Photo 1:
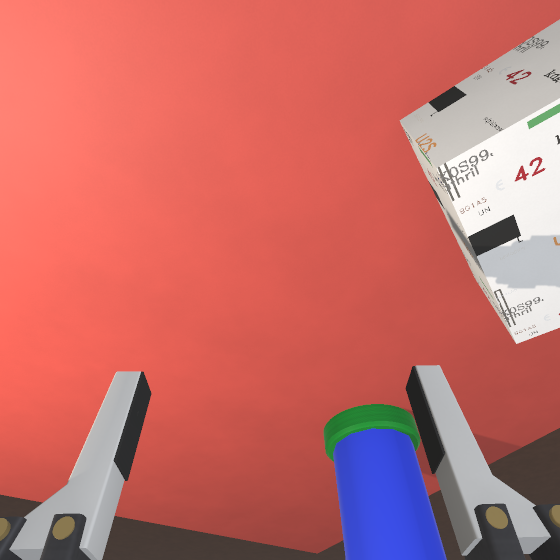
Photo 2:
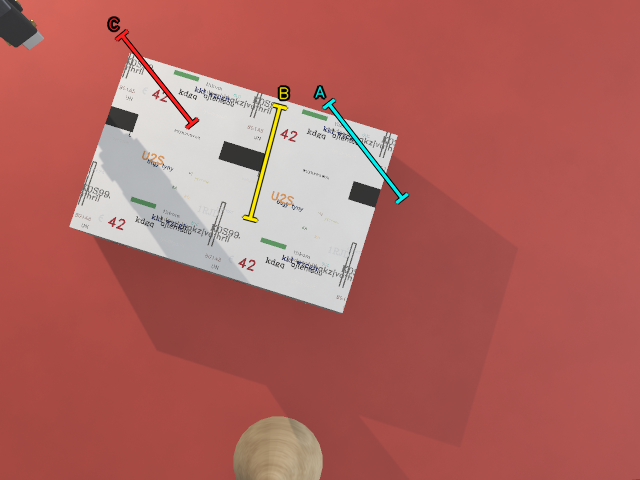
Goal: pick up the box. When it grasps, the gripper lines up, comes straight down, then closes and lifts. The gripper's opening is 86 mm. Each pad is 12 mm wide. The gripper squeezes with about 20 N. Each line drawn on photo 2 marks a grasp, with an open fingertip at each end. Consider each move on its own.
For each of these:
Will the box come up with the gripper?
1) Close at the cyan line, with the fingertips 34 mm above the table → No
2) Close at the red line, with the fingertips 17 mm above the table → No
